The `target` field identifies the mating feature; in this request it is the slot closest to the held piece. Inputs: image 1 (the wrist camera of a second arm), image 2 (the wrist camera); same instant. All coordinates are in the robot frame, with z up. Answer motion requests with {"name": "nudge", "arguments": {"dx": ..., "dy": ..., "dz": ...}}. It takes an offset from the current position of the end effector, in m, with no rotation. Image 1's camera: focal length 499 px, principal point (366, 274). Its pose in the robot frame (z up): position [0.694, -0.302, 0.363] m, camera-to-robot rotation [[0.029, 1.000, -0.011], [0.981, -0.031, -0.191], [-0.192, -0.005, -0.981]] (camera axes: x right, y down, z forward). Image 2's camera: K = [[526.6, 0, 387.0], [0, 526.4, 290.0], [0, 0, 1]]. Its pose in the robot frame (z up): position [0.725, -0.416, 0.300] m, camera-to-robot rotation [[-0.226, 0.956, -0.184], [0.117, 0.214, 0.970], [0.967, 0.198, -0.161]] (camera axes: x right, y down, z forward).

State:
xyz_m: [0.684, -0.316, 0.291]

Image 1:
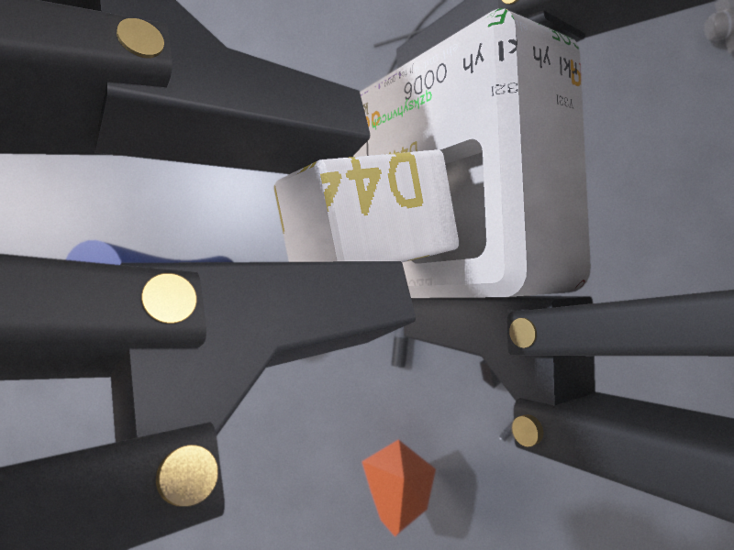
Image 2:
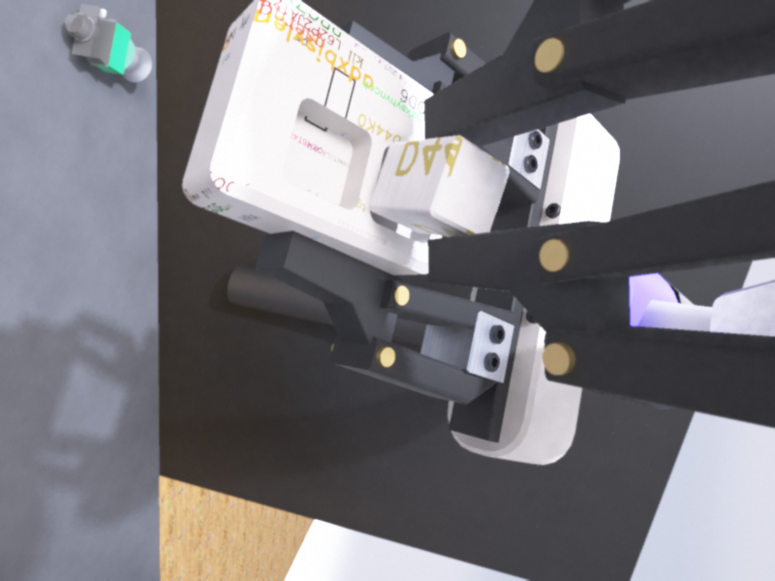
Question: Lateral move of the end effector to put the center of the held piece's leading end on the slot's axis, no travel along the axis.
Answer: {"name": "nudge", "arguments": {"dx": 0.000, "dy": 0.002, "dz": 0.002}}
